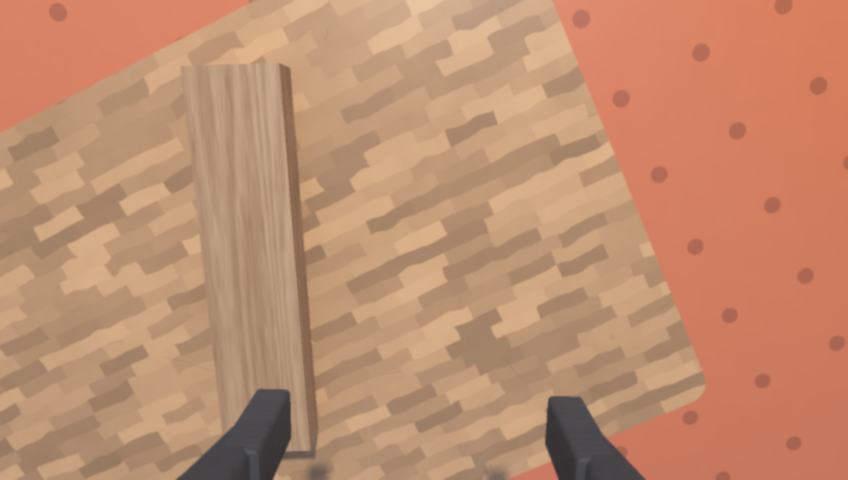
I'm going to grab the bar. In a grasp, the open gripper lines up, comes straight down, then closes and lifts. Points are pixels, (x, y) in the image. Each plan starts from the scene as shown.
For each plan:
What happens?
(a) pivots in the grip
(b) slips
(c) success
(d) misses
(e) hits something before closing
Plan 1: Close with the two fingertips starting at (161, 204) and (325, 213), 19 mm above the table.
c
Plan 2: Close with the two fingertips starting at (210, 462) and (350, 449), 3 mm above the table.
d
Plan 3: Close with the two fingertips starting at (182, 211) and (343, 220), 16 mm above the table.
c
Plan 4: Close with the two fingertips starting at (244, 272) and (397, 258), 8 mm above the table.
e
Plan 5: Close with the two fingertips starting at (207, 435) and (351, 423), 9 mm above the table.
c
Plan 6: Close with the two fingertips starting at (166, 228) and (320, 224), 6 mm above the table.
c
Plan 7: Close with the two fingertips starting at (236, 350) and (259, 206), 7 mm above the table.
e
